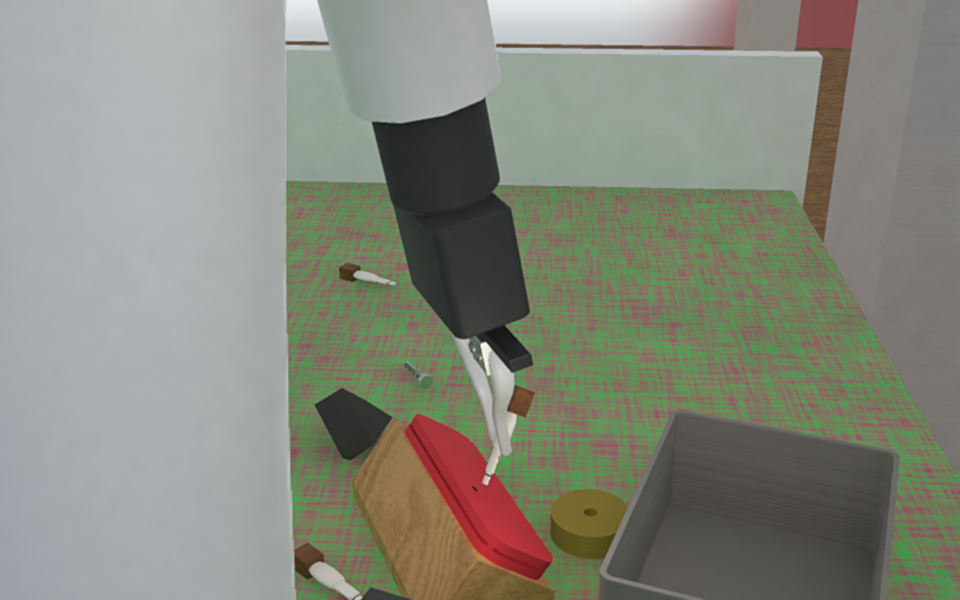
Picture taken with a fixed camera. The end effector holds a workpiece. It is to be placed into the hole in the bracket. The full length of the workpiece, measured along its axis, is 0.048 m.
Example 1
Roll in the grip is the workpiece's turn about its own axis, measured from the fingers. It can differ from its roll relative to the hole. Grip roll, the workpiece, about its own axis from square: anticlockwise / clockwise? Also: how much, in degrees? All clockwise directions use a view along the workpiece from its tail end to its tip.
Can't tell exactly from this view: probably between 15 degrees clockwise and 39 degrees anticlockwise. I'd look again from closer, or from another side.
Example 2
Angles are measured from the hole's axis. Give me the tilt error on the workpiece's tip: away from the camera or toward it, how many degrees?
Toward the camera, 9°
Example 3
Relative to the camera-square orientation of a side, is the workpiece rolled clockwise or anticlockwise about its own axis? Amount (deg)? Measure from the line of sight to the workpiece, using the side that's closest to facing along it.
Can't tell exactly from this view: probably between 14 degrees anticlockwise and 68 degrees anticlockwise. I'd look again from closer, or from another side.
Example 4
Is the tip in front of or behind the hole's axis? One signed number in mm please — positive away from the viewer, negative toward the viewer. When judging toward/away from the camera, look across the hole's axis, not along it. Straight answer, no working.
-10.4
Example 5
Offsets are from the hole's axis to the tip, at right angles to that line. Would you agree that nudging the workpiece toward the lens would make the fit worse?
Yes
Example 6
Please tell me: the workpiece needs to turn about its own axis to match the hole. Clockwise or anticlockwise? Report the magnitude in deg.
Can't tell exactly from this view: somewhere between 26 degrees clockwise and 28 degrees anticlockwise. A closer look or another angle would help.
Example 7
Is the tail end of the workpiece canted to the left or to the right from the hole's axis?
Left
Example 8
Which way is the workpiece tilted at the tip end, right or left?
Right
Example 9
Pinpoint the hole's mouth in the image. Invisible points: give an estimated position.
(474, 488)
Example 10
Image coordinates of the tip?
(484, 483)
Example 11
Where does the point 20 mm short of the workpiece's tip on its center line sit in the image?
(499, 443)
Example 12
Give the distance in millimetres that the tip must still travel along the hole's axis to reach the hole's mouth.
7.8 mm
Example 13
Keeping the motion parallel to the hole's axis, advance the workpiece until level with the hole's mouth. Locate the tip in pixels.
(475, 496)
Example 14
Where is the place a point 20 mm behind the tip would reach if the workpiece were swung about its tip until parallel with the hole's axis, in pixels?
(508, 450)
